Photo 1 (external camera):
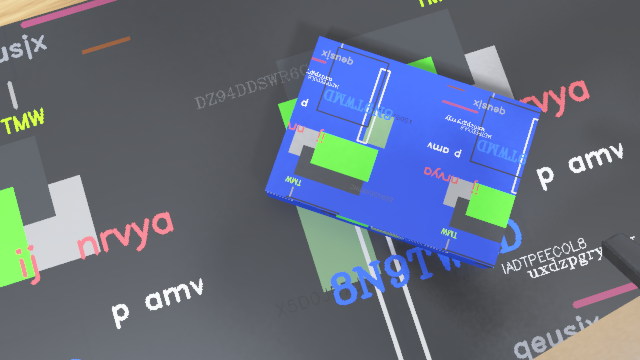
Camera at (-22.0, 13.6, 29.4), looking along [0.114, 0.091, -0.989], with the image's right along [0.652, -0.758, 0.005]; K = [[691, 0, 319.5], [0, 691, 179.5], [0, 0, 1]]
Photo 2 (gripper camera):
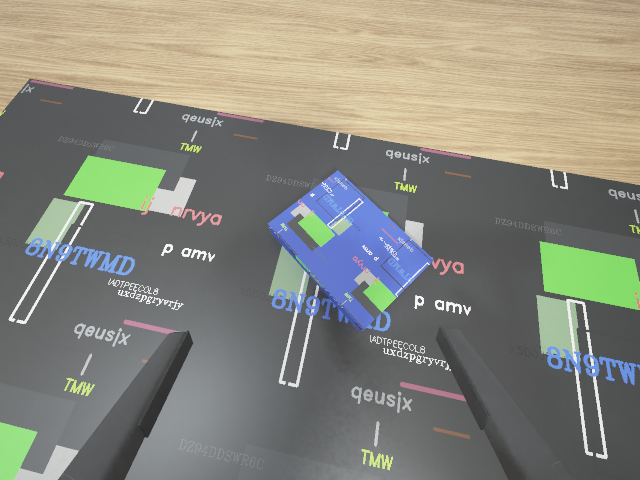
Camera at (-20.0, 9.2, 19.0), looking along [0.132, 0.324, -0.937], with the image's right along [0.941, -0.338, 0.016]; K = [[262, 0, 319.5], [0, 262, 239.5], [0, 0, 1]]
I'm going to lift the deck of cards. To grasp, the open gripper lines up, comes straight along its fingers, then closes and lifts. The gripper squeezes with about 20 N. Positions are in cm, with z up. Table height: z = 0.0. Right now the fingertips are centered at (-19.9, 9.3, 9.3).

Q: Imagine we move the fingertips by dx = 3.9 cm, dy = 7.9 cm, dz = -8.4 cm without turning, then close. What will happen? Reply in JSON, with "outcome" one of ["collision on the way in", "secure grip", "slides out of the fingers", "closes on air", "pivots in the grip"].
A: {"outcome": "collision on the way in"}

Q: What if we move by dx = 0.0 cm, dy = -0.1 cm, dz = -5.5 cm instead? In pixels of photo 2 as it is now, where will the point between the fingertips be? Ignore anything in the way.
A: (316, 338)

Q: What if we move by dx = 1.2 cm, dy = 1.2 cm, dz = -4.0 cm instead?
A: (329, 304)
